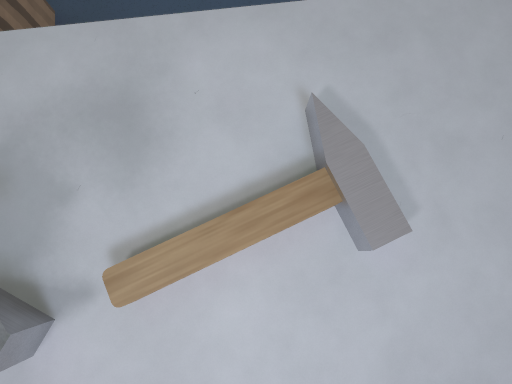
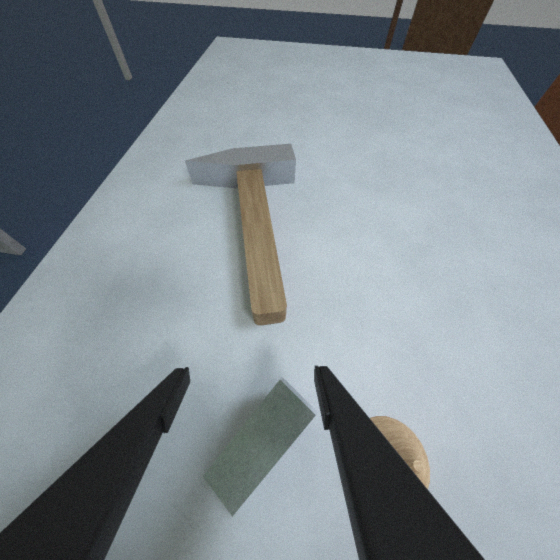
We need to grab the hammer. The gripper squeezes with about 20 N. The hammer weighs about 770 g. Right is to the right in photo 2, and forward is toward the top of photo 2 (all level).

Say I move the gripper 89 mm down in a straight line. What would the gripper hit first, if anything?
The steel wedge
